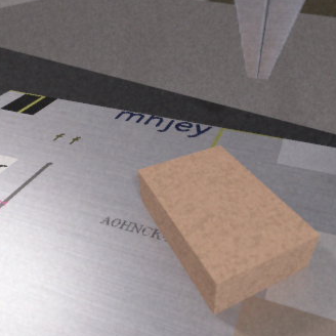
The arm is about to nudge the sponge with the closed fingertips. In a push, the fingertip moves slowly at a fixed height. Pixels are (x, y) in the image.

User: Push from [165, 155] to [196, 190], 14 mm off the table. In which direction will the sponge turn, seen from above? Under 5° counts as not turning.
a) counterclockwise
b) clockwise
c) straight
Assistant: c
